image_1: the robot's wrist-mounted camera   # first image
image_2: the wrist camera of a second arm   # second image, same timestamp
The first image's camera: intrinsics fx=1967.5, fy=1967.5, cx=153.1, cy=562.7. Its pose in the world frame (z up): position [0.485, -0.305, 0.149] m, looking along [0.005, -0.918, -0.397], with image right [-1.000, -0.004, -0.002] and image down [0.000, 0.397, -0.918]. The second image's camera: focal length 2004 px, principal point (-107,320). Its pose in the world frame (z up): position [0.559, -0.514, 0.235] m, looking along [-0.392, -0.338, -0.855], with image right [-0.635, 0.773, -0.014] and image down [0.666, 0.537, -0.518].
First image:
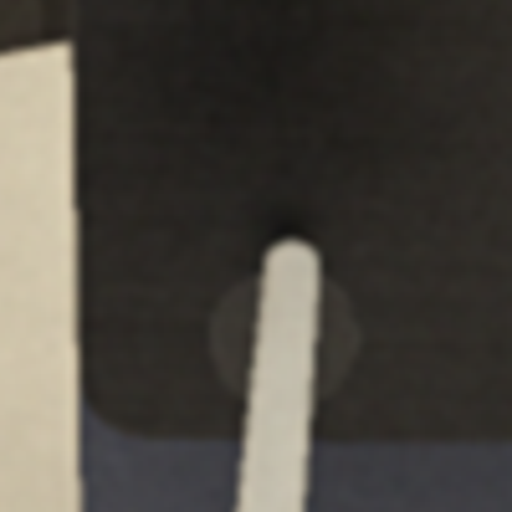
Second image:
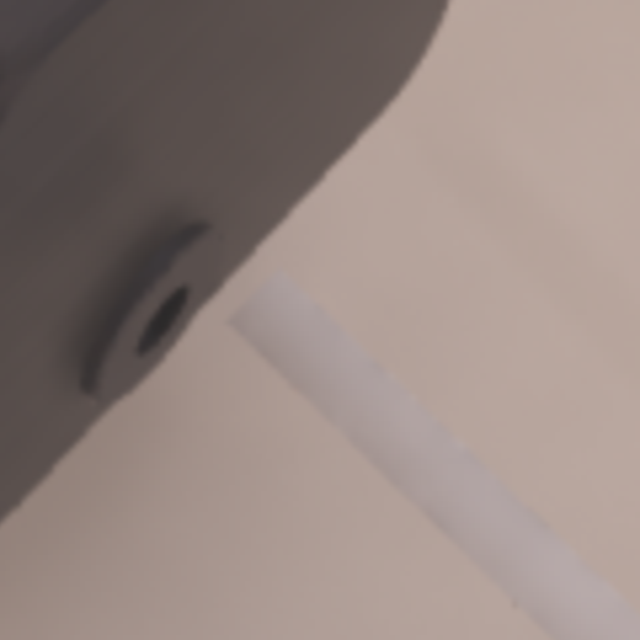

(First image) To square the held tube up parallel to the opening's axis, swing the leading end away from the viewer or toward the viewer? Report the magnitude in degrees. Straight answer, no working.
Away, 12.7°
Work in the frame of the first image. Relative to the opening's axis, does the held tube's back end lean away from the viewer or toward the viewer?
Away
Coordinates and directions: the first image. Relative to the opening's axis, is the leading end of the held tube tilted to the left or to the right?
Right
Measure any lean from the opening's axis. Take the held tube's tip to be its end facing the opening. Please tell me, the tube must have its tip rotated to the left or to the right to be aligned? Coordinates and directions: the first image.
To the left.
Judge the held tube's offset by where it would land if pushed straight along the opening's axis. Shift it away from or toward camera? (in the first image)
Away
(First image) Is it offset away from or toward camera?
Toward
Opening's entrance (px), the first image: (284,341)
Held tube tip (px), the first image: (292,266)
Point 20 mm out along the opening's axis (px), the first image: (288,389)
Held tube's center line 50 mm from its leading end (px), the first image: (272,487)
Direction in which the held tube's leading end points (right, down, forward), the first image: [0.10, -0.59, 0.80]
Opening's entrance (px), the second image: (163,320)
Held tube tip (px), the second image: (254,295)
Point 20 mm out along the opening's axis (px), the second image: (337,442)
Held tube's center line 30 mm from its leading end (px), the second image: (506,540)
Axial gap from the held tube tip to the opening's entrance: 8.1 mm
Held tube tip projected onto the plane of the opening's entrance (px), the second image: (180,245)
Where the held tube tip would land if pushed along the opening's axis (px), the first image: (290,250)
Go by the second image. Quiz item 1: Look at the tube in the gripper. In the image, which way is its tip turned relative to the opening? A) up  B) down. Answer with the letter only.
A
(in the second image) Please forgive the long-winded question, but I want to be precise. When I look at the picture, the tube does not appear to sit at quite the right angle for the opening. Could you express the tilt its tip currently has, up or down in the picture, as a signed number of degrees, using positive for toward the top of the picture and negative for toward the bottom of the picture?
+9.7°
